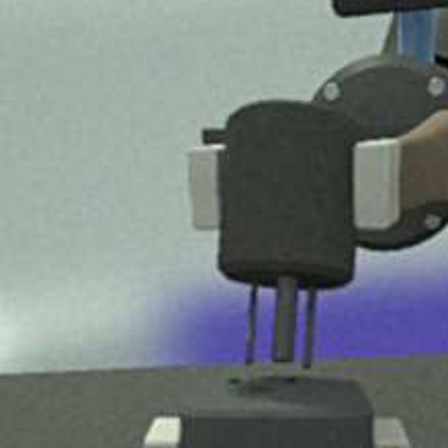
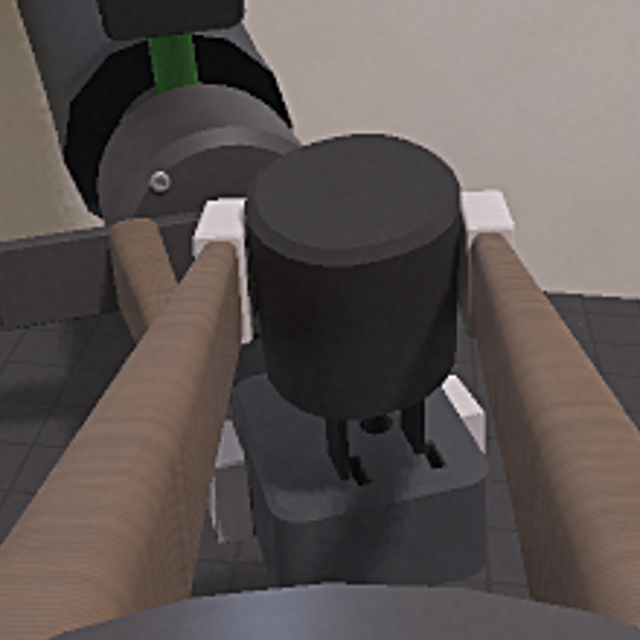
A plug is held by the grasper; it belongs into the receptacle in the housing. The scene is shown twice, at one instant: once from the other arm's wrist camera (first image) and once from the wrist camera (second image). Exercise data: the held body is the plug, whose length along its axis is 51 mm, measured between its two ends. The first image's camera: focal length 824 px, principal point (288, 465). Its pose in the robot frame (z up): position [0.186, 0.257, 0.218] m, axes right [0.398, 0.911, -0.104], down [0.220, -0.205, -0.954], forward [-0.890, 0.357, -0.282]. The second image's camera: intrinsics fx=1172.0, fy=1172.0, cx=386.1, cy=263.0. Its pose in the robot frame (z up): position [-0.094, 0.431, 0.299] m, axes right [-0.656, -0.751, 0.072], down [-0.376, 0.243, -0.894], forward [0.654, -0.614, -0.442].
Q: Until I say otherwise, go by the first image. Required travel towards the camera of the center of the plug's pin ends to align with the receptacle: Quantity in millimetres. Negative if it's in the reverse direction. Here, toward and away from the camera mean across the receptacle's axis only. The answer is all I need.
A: +0.8
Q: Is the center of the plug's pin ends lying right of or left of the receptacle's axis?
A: right
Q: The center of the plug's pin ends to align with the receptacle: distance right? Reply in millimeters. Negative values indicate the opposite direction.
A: -3.9
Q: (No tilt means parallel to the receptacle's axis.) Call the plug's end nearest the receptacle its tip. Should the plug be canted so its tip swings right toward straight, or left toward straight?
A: Right
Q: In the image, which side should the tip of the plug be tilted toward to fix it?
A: Right
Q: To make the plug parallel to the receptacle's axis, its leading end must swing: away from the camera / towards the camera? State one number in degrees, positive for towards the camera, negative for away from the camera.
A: -13
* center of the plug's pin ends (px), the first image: (280, 364)
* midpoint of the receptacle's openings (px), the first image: (262, 384)
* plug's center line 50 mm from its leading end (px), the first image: (295, 126)
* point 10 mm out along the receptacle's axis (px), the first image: (261, 337)
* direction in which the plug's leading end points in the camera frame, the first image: [-0.07, 1.00, 0.05]
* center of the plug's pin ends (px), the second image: (364, 431)
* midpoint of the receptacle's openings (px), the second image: (385, 443)
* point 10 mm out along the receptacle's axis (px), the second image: (384, 394)
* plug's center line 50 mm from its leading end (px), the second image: (353, 193)
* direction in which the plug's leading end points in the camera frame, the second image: [0.02, 0.74, 0.67]
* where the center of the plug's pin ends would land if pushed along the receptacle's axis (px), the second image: (364, 451)
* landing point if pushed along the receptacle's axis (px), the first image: (280, 384)
